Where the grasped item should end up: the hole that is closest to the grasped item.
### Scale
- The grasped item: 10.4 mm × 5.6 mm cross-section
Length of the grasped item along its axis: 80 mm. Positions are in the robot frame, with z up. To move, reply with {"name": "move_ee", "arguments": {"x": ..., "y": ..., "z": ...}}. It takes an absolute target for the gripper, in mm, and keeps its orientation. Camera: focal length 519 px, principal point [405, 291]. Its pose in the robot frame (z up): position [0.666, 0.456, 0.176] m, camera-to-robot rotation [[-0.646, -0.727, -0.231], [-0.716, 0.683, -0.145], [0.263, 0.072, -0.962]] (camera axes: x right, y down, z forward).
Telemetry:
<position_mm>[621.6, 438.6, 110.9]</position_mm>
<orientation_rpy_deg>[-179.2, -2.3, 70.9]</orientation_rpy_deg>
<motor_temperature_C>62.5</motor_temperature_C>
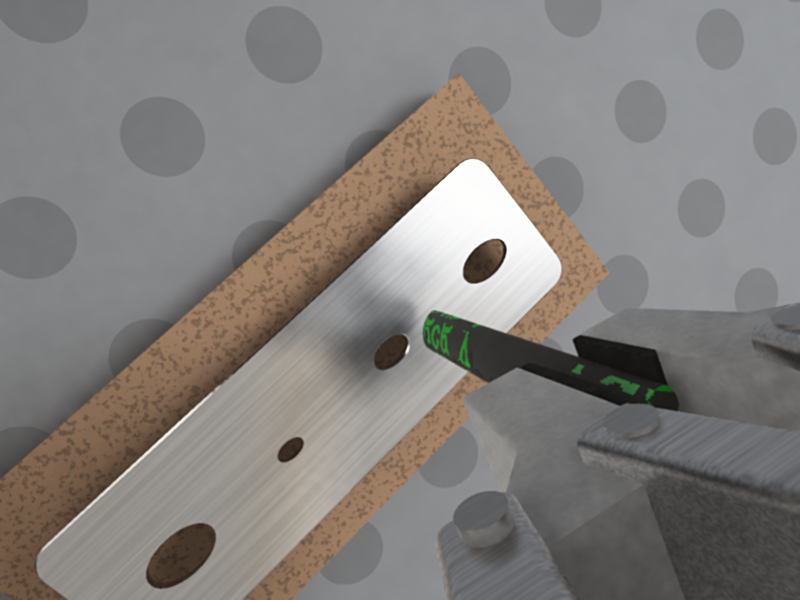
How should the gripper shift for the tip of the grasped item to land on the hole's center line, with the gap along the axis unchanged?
{"name": "move_ee", "arguments": {"x": 621.5, "y": 449.8, "z": 110.9}}
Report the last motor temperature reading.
62.5 C
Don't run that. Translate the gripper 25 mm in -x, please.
{"name": "move_ee", "arguments": {"x": 596.6, "y": 438.6, "z": 110.9}}
